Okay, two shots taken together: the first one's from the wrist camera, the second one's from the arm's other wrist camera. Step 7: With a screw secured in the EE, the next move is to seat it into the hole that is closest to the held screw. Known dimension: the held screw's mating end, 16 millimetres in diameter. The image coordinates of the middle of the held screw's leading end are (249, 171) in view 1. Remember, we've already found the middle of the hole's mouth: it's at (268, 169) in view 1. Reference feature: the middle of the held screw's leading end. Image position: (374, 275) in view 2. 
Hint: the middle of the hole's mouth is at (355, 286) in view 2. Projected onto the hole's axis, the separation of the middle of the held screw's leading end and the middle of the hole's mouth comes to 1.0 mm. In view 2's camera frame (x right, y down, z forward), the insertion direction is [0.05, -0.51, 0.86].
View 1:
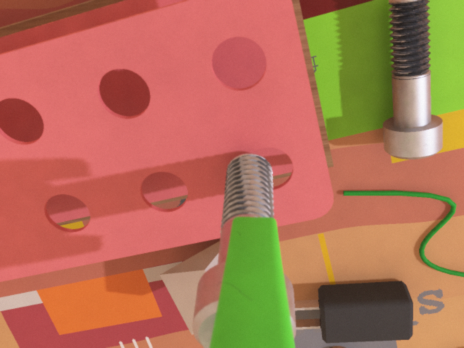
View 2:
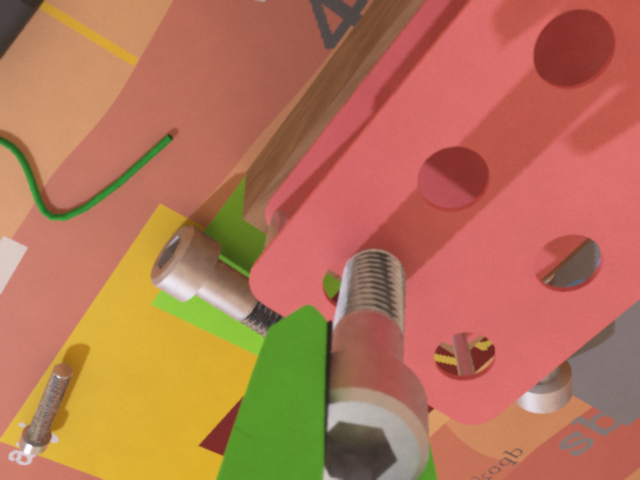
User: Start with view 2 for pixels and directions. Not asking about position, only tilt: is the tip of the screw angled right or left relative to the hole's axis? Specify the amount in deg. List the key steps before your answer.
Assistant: Tip at (374, 275)
50 mm back along its center line: (361, 396)
If it were straight, that would be at (379, 416)
The difference has a component of 17.9 px left
At about 5.25 px/mm, that's 17.9 / 5.25 = 3.4 mm
Its rear end leans asin(3.4 / 50) = 4° that way, so its tip points right
So: 4 deg right
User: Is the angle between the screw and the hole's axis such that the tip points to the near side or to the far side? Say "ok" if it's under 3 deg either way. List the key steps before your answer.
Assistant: Tip at (374, 275)
50 mm back along its center line: (361, 396)
If it were straight, that would be at (379, 416)
The difference has a component of 18.9 px to the near side
At about 3.9 px/mm, that's 18.9 / 3.9 = 4.8 mm
Its rear end leans asin(4.8 / 50) = 6° that way, so its tip points to the far side
So: Far side
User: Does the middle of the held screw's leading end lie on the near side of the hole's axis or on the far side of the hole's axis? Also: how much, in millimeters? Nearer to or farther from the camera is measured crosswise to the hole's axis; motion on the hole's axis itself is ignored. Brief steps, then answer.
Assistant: View 2: tip at (374, 275), hole at (355, 286)
View 1: tip at (249, 171), hole at (268, 169)
Let g be the gap along the axis, d the offset away from view 2's camera, and s the offset to the right in view 2
s ≈ 5.1 mm
In view 2 it looks -2.8 mm out along the axis: 0.56 g + 0.83 d - 0.02 s = -2.8
In view 1 it looks 0.4 mm out along the axis: 0.49 g - 0.68 d - 0.55 s = 0.4
Solving: g = 1.0 mm, d = -4.0 mm
So: 4.0 mm to the near side
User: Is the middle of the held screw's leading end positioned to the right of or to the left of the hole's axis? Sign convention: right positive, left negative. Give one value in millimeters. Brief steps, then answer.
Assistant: Tip at (374, 275), hole at (355, 286)
Gap along the axis ≈ 1.0 mm
Pushed straight in, it lands at (374, 272)
Its miss has a component of 19.8 px right
Scale that way ≈ 3.91 px/mm
Offset = 19.8 / 3.91 = 5.1 mm
So: 5.1
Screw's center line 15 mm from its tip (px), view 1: (248, 199)
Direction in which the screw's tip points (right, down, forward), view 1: [0.05, -0.61, 0.79]
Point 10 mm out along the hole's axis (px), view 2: (354, 308)
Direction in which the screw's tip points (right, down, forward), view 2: [0.12, -0.42, 0.90]
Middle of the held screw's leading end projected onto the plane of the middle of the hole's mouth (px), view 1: (249, 169)
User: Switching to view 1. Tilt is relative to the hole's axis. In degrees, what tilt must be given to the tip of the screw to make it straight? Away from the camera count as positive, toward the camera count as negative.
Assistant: +7°
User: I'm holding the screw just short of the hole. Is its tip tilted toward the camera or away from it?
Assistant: Toward the camera.
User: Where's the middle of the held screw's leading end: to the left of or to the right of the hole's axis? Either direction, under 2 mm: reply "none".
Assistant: Left
